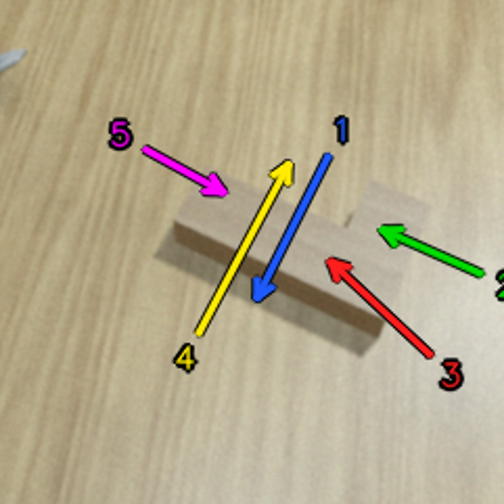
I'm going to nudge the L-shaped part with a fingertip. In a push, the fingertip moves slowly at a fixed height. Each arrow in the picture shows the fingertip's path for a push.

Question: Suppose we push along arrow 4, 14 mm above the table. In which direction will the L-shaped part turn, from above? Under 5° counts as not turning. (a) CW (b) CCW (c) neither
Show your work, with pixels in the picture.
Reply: The push goes from (198, 333) to (288, 164).
In the picture, it goes mostly up.
The center of mass is at (311, 244). Projected to the push's height, it's at (312, 239).
The push's line passes left of the center of mass.
Pushing up, left of the center of mass, turns it clockwise.
Answer: a
